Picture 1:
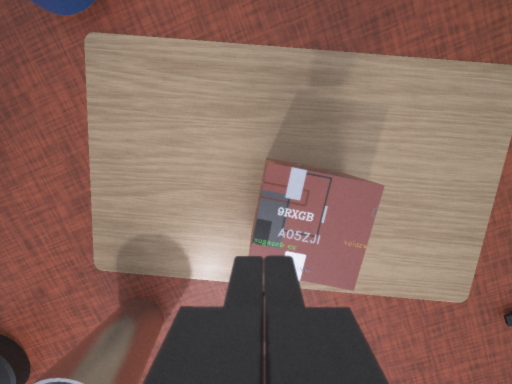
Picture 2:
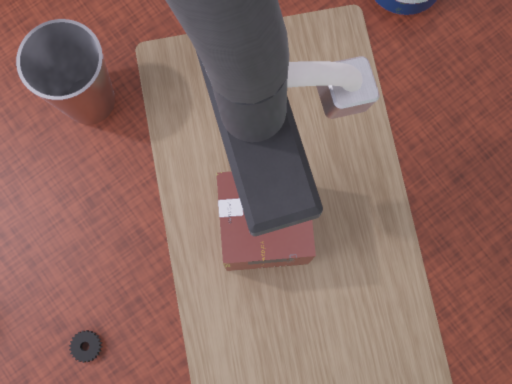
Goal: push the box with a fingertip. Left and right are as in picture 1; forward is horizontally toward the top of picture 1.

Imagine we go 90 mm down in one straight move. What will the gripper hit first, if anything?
The box
